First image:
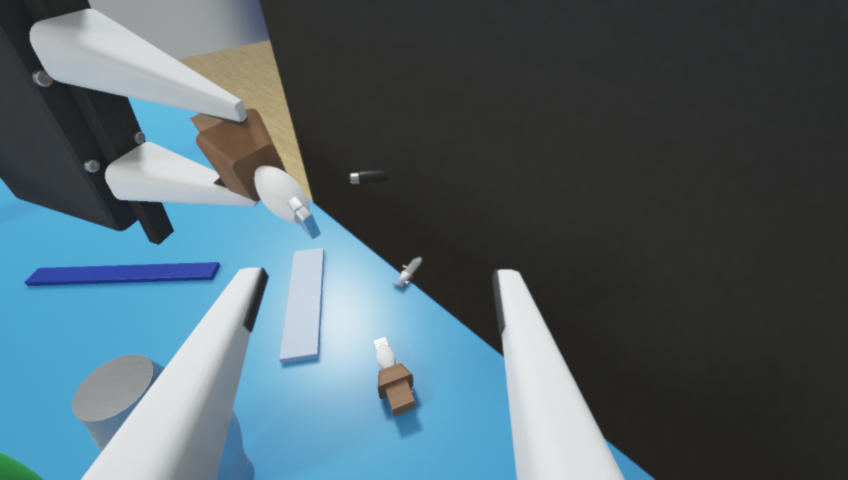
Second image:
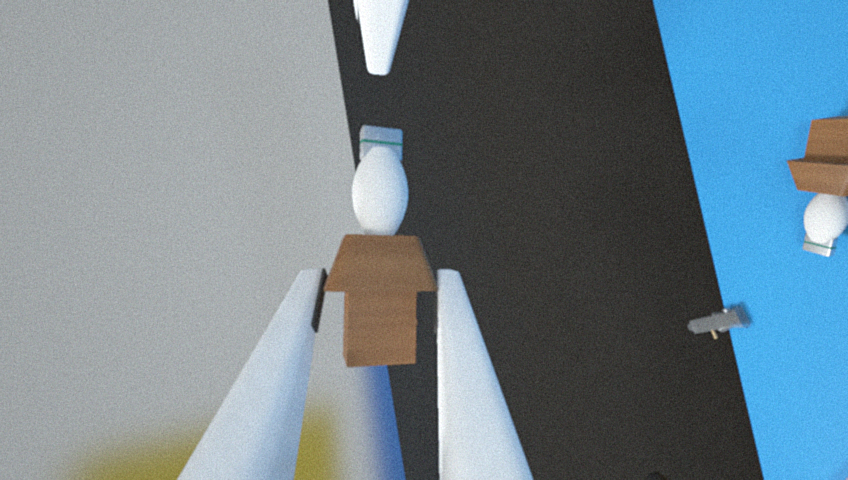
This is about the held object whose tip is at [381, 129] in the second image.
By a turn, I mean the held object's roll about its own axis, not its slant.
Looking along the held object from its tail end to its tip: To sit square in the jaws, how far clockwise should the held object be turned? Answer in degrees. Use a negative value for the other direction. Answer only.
-16
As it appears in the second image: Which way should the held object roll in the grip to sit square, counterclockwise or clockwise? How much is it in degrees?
16 degrees counterclockwise
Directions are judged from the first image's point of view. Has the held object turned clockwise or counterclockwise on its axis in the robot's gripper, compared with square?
Counterclockwise
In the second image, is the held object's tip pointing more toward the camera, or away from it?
Away
